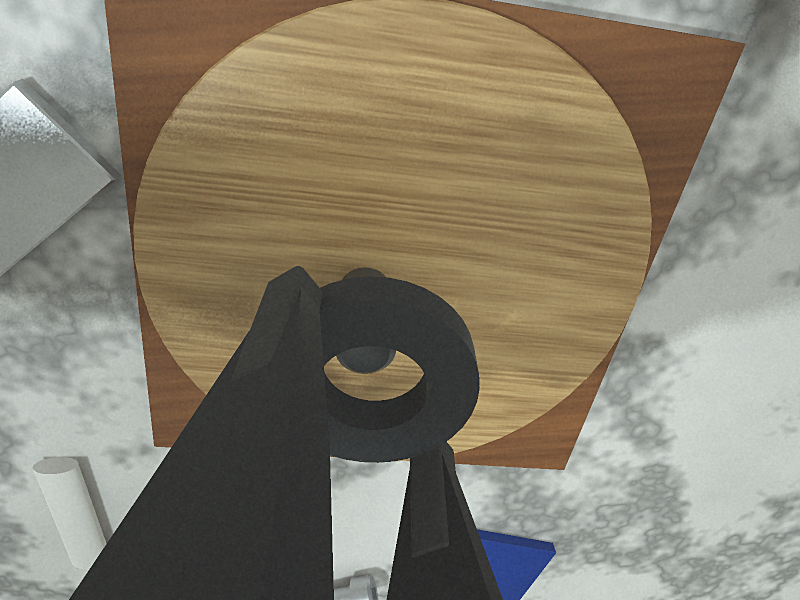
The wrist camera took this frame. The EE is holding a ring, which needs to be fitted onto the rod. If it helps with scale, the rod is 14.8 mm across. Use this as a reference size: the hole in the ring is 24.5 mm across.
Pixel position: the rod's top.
(365, 353)
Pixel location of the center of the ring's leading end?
(374, 362)
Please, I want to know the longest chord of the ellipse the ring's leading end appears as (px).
201
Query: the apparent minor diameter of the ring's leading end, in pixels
156
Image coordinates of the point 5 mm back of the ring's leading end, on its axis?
(373, 376)
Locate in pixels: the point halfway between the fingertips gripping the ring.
(370, 376)
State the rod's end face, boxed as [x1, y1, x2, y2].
[341, 334, 389, 372]
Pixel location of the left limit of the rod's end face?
(341, 354)
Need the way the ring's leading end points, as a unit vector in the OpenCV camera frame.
[0.00, -0.55, 0.84]
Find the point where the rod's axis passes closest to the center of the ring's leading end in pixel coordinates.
(365, 361)
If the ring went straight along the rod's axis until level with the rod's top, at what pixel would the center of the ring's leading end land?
(373, 354)
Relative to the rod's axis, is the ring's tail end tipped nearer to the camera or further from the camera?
Further
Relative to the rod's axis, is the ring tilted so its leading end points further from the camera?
No
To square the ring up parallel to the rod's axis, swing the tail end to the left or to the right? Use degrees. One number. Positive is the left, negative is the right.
-3.4
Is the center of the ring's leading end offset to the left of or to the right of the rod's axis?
Right
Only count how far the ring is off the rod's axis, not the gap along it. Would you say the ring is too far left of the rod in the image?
No
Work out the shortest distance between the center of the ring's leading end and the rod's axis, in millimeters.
1.9
